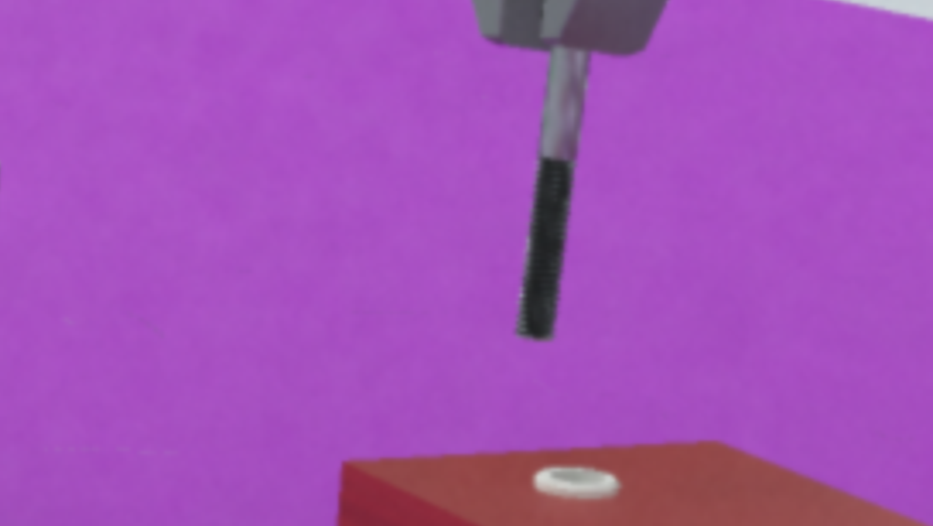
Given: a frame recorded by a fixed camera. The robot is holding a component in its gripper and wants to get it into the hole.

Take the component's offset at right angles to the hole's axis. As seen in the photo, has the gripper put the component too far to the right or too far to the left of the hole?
It has put it too far to the left.

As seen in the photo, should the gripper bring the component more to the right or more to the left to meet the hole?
It should bring it more to the right.

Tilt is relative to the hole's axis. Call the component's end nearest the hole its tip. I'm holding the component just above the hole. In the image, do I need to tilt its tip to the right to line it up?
Yes

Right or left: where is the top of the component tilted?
right
